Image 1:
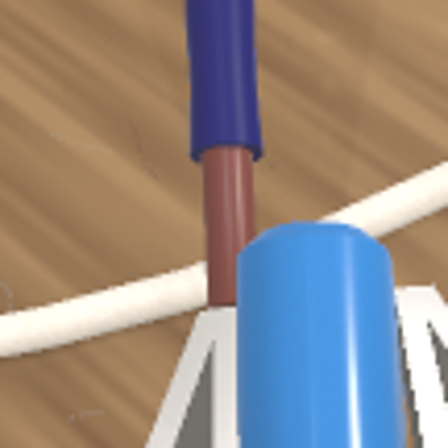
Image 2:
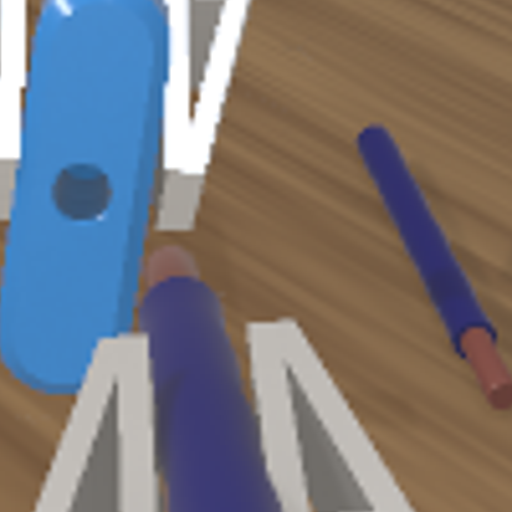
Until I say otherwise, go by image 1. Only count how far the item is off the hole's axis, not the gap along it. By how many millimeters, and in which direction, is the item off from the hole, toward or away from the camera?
7 mm away from the camera
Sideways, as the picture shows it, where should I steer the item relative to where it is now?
Further right
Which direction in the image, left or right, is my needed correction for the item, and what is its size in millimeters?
Right, 9 mm
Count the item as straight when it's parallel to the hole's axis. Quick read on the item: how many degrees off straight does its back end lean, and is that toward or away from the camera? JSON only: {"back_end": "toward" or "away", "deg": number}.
{"back_end": "toward", "deg": 3}
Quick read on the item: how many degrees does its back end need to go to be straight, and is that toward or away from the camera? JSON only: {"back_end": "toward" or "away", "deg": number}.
{"back_end": "away", "deg": 3}
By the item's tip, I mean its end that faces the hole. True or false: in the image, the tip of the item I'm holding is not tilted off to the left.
True
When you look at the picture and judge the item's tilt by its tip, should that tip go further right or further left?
The tip should go further left.
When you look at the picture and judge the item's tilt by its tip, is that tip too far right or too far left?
The tip is too far right.
